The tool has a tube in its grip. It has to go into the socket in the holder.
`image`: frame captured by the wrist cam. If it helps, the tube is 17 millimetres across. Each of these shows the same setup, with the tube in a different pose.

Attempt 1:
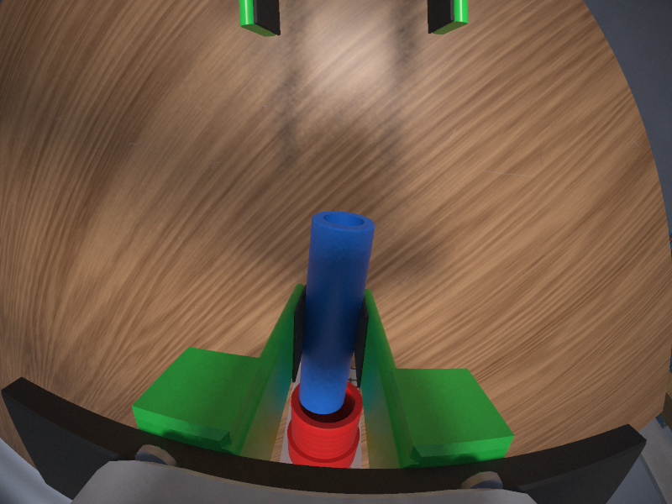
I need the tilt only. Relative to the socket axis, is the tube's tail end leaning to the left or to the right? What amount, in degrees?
Right, 2 deg
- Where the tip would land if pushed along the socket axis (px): [321, 402]

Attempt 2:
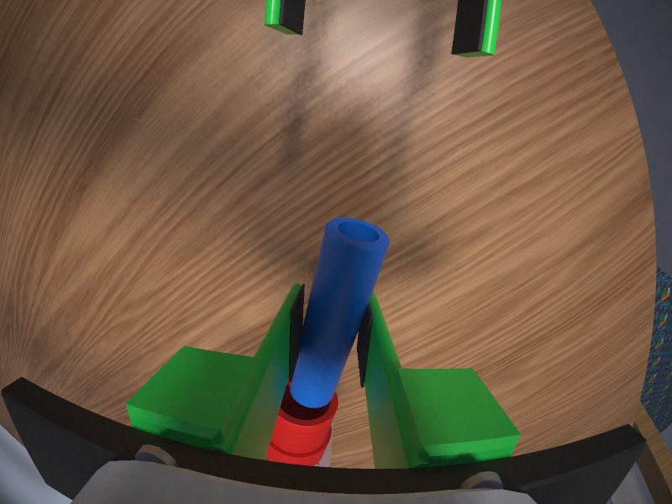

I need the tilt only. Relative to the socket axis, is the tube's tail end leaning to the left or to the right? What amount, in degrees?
Right, 1 deg
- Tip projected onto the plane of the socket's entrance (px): [309, 397]

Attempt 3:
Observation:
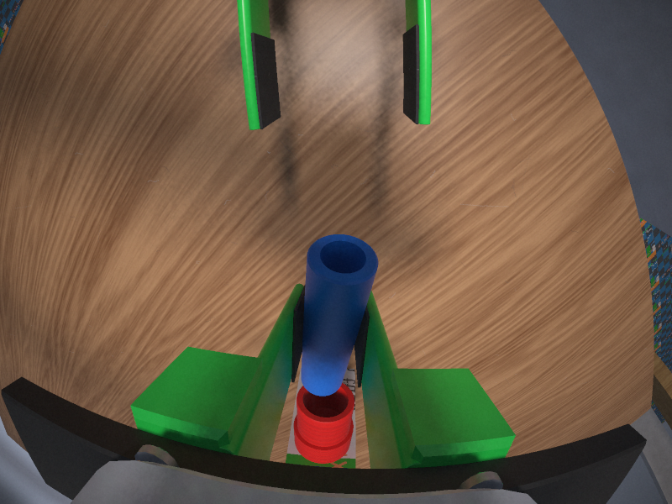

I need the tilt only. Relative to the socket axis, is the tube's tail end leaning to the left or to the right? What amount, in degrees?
Right, 3 deg
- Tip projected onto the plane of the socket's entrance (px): [319, 411]

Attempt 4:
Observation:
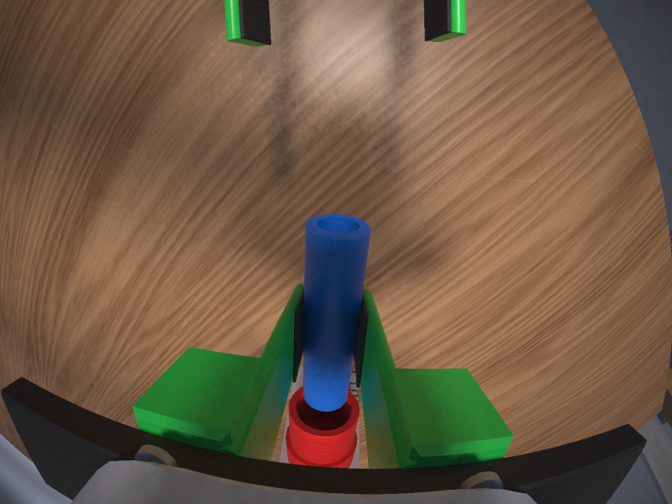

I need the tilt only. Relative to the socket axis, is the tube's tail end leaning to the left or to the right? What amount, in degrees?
0 deg
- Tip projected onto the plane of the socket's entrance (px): [324, 403]

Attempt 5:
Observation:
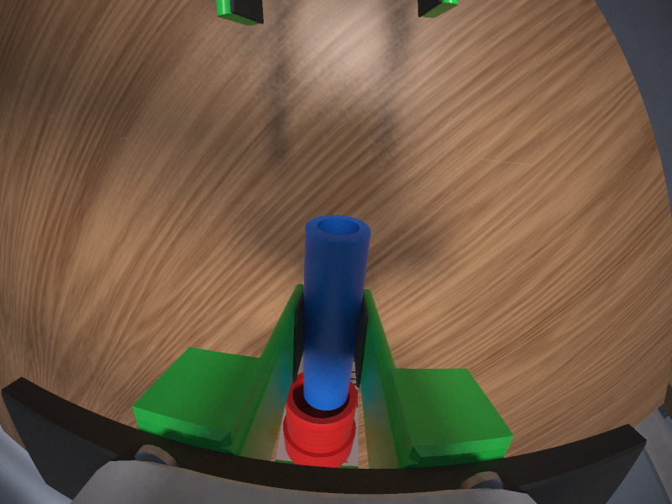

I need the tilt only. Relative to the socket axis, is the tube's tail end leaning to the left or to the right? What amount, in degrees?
0 deg
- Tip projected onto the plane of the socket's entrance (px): [325, 392]
